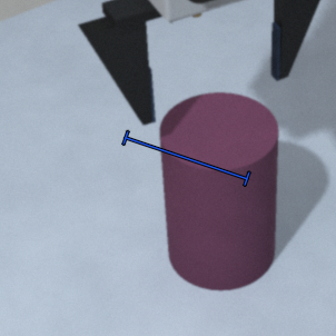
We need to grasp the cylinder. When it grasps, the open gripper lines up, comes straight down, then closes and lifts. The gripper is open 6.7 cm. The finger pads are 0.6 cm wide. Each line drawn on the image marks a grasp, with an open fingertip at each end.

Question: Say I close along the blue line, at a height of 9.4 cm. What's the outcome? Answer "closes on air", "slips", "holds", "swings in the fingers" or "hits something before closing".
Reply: closes on air
